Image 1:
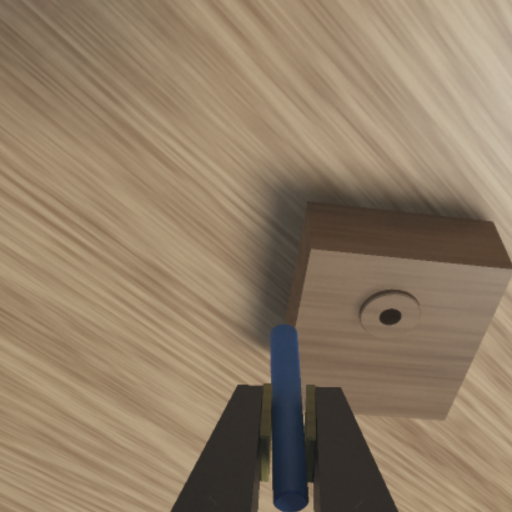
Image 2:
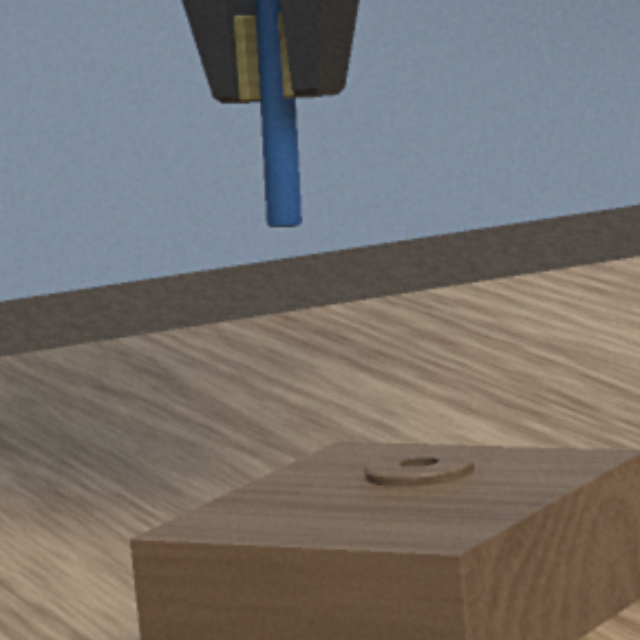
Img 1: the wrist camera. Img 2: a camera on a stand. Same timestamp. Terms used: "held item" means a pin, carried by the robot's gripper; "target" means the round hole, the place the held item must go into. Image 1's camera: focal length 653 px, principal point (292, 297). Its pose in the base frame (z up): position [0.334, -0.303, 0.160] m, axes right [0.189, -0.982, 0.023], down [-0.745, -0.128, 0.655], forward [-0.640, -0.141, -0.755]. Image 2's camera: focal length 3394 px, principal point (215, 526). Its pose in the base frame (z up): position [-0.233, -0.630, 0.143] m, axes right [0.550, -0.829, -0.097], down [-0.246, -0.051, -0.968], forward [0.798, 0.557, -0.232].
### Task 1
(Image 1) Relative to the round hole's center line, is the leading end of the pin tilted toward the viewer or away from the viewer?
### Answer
Away
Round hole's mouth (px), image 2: (418, 462)
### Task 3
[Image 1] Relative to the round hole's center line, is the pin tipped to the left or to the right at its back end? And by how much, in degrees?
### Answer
Right, 1.4°
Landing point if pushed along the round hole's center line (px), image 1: (282, 240)
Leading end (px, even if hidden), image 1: (283, 333)
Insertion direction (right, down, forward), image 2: [0.10, 0.97, 0.23]
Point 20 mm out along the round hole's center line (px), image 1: (400, 369)
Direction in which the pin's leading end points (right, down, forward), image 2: [0.05, 0.98, 0.17]
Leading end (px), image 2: (284, 226)
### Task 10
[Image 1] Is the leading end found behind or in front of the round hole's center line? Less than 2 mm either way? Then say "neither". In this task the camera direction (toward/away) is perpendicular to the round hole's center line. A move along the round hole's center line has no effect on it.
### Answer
In front
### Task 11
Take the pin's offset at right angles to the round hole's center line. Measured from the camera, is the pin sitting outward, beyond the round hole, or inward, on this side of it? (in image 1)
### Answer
Inward
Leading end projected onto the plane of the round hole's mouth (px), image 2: (303, 425)
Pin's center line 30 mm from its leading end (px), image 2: (275, 45)
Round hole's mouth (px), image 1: (390, 317)
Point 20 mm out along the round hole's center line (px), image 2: (408, 338)
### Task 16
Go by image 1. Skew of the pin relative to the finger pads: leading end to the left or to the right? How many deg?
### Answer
Left, 3.0°
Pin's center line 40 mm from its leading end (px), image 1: (290, 488)
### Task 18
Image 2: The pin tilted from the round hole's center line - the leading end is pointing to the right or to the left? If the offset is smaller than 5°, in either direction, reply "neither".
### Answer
neither
